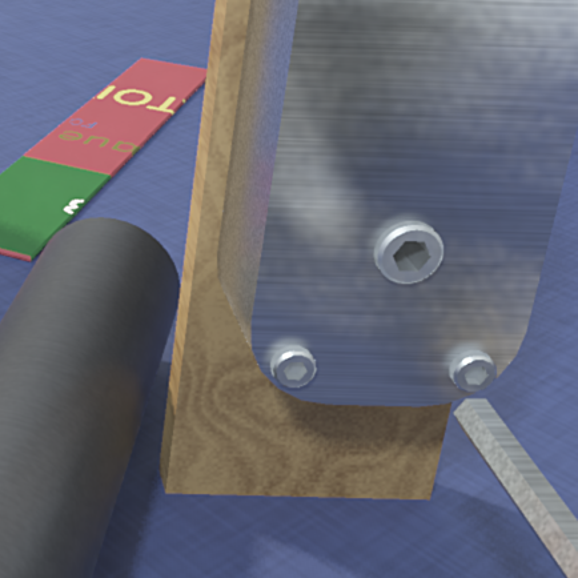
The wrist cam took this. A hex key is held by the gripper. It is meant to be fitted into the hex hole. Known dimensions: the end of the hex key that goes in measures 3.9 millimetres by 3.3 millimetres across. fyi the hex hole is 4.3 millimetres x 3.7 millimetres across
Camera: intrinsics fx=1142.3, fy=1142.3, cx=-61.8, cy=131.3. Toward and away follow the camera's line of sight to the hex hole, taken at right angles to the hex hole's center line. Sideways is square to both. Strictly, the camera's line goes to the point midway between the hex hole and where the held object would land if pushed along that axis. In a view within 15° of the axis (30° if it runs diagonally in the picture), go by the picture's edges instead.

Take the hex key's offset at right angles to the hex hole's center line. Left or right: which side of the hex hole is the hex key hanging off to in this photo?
left

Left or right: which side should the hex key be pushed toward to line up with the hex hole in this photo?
right

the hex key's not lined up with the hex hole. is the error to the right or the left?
to the left

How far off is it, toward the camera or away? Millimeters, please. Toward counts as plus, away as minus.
-5.9 mm
